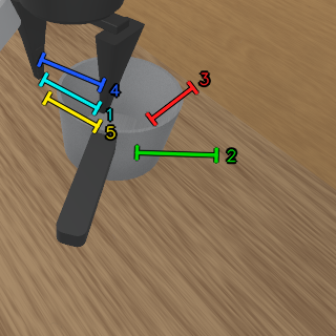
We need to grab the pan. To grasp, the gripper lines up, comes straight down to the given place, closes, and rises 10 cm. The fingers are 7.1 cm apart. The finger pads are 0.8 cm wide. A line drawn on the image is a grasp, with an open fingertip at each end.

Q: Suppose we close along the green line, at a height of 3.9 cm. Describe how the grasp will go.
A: A finger hits the pan on the way in.
